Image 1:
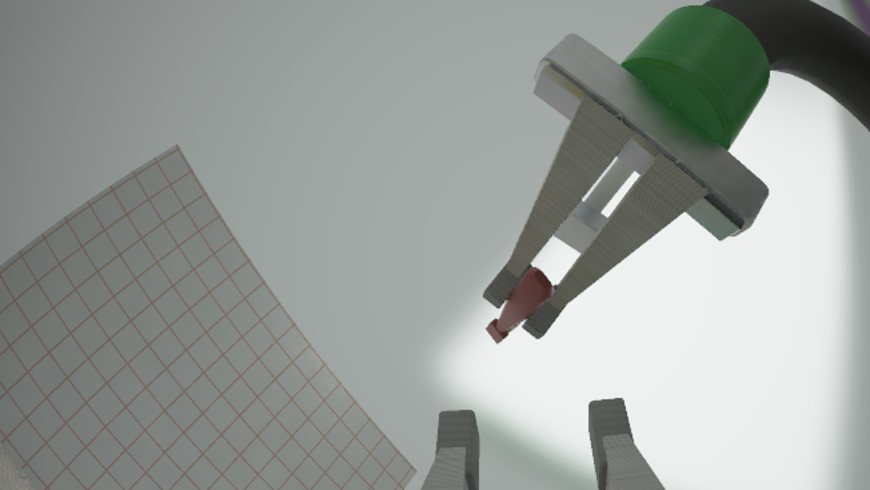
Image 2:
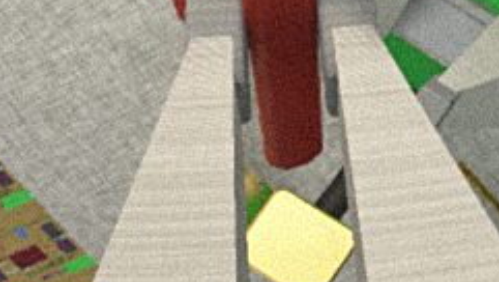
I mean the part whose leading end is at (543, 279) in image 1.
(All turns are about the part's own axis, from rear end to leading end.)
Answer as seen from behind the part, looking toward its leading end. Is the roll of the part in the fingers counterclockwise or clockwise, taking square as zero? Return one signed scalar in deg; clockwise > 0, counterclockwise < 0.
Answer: -15
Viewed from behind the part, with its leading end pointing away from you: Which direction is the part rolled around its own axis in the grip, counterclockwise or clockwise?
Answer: counterclockwise
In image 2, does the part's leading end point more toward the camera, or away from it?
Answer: away
